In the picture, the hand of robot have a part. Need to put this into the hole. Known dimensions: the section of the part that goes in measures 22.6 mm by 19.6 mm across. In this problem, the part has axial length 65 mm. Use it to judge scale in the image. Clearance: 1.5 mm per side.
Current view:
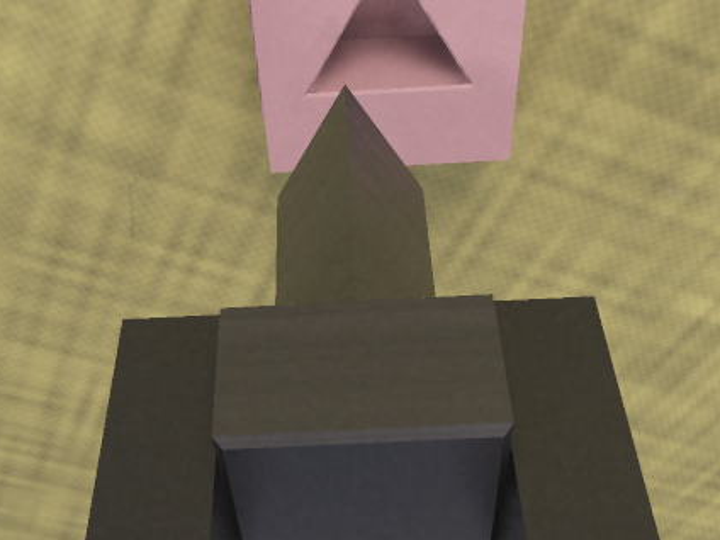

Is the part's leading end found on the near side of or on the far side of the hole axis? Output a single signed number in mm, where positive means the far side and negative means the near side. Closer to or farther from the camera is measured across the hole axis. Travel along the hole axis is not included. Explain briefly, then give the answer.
Leading end at [348, 156], hole at [388, 48]
Gap along the axis ≈ 26.0 mm
Pushed straight in, it lands at [343, 58]
Its miss has a component of 5.8 px to the far side
Scale that way ≈ 5.38 px/mm
Offset = 5.8 / 5.38 = 1.1 mm
Answer: +1.1
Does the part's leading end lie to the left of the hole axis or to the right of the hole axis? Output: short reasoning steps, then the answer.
Leading end at [348, 156], hole at [388, 48]
Gap along the axis ≈ 26.0 mm
Pushed straight in, it lands at [343, 58]
Its miss has a component of 45.4 px left
Scale that way ≈ 6.06 px/mm
Offset = 45.4 / 6.06 = 7.5 mm
Answer: Left
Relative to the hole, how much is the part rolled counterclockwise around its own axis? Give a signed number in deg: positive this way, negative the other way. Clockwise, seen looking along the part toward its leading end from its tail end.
0
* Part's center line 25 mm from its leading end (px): [353, 272]
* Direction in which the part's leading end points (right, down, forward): [-0.01, -0.78, 0.63]
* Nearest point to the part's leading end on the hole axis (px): [397, 146]
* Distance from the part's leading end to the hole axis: 7.6 mm
